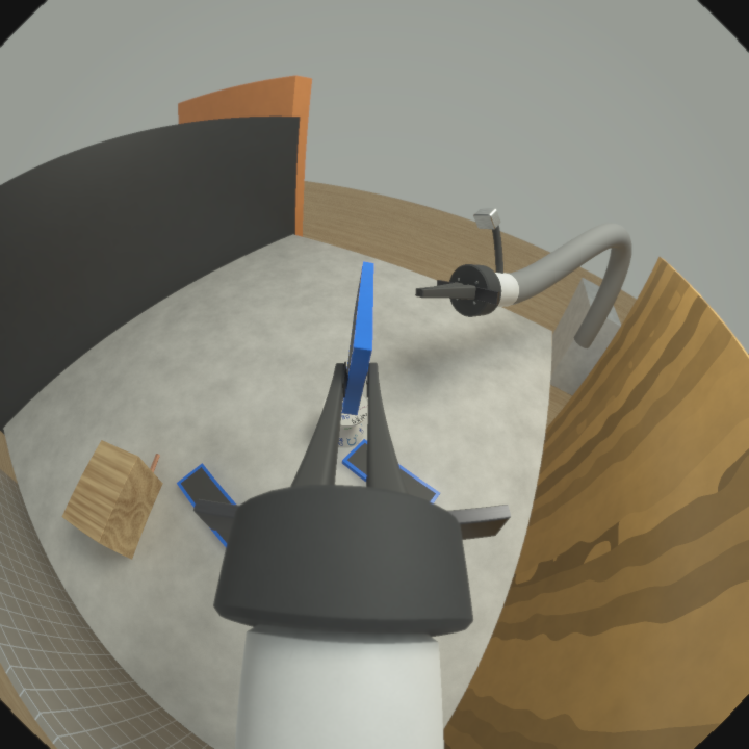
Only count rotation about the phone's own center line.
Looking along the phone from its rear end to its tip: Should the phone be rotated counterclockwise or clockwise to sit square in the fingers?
counterclockwise
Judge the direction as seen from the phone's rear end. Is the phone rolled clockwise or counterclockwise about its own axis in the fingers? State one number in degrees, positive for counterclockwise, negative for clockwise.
-11
